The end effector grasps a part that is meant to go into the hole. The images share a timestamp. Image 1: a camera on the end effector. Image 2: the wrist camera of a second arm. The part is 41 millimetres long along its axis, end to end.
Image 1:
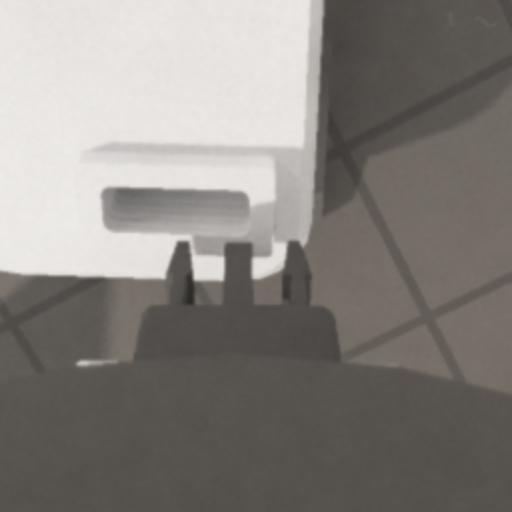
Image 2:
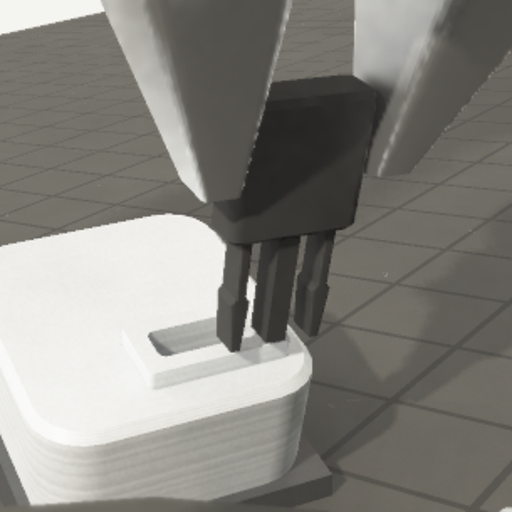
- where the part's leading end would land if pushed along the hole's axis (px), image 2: (266, 342)
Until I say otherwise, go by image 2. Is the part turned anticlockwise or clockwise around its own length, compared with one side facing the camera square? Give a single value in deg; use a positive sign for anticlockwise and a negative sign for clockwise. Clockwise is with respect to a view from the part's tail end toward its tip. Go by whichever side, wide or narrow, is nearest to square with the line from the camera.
+32
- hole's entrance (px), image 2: (206, 332)
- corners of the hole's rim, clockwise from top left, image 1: (99, 185), (250, 190), (249, 237), (103, 232)
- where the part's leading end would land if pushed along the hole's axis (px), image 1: (239, 252)
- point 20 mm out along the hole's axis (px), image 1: (155, 295)
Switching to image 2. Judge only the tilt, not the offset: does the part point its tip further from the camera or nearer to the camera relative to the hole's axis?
nearer
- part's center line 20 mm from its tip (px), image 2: (282, 226)
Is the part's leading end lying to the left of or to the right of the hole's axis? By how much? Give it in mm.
right, 10 mm
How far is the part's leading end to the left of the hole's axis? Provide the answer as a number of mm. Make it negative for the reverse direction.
-10
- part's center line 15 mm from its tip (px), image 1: (238, 313)
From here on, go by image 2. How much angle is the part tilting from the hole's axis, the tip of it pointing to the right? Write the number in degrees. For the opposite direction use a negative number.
0
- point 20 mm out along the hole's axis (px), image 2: (214, 232)
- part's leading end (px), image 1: (238, 259)
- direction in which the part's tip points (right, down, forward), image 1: [0.01, -0.49, 0.87]
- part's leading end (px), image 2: (267, 335)
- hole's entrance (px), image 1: (175, 211)
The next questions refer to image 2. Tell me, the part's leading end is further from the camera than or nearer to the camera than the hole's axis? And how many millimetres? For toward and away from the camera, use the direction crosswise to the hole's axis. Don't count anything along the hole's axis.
nearer, 1 mm
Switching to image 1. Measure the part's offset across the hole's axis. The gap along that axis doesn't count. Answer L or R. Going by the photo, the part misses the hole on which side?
R
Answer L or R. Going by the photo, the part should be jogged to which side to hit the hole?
L
